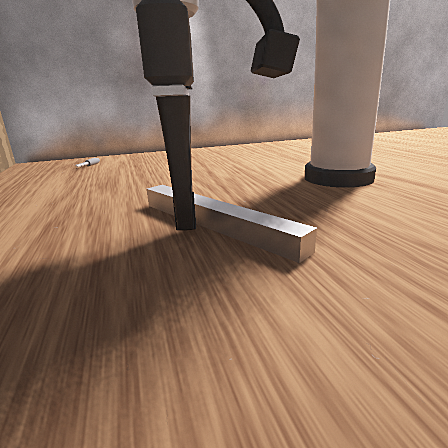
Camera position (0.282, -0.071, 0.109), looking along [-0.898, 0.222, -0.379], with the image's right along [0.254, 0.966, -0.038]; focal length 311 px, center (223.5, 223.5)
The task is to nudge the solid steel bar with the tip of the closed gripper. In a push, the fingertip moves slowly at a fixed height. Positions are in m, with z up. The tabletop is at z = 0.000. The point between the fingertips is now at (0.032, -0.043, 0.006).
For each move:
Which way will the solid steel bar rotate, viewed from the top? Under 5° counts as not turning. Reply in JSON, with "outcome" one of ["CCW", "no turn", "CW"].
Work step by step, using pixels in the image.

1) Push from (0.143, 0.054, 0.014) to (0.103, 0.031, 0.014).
Center of mass: (214, 214)
Path: (371, 260) to (304, 239)
The line of the push goes through the center of mass.
That leaves almost no lever to turn it.
Answer: {"outcome": "no turn"}
